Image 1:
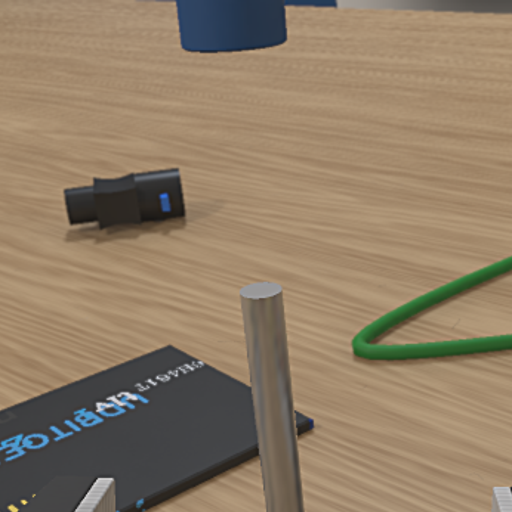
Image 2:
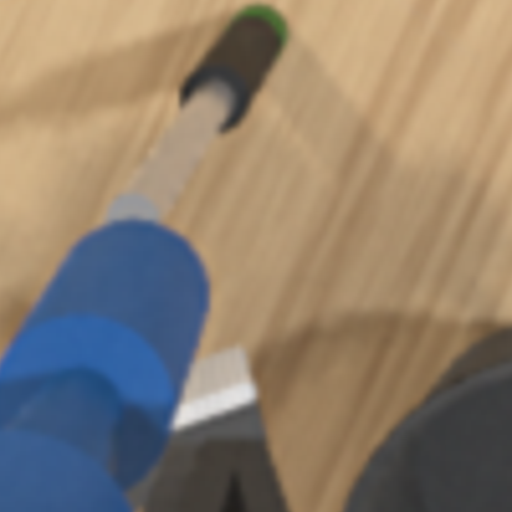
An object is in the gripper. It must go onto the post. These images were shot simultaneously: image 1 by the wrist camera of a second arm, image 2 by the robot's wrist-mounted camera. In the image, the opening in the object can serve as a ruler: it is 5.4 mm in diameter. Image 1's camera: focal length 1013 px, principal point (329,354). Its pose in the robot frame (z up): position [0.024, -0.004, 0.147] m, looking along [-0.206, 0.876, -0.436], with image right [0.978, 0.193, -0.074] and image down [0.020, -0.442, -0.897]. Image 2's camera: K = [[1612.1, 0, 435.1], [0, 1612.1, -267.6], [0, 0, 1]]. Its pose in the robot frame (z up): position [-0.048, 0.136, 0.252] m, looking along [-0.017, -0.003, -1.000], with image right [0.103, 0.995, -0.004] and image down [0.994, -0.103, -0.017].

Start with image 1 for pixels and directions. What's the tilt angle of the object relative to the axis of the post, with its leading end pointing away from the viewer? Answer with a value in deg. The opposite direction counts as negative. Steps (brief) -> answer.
If it were straight, the object would be seen about 82° from end-on
It's seen about 83° from end-on
Its back end leans 83 - 82 = 1° away from the viewer, so its leading end points toward the viewer
=> -1

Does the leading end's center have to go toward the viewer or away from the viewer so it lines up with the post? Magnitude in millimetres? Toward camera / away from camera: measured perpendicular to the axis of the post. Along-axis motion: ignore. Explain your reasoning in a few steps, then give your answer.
Image 1: leading end at (234,45), post at (260,290)
Image 2: leading end at (132,295), post at (132,220)
Let g be the gap along the axis, d the offset away from image 1's camera, and s the offset to the right in image 1
s ≈ 0.1 mm
In image 1 it looks 27.3 mm out along the axis: 0.93 g + 0.37 d = 27.3
In image 2 it looks 4.4 mm out along the axis: 0.32 g - 0.79 d + 0.52 s = 4.4
Solving: g = 27.2 mm, d = 5.5 mm
=> 5.5 mm toward

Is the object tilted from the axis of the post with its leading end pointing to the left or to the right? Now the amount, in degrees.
1° left
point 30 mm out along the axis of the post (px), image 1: (231,26)
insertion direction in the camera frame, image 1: [0.07, 0.90, 0.44]
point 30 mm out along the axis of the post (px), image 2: (54,336)
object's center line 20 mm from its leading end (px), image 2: (83,401)
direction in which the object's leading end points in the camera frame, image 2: [-0.03, 0.01, 1.00]
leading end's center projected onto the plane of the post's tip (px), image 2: (189,197)
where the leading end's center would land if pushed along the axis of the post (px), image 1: (260,273)

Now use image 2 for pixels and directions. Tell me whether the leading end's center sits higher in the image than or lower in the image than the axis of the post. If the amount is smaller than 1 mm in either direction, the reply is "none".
higher

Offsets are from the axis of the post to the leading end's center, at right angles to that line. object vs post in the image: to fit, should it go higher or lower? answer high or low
low

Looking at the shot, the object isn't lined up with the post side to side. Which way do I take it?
Left

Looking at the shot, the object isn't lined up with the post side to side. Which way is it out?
Right
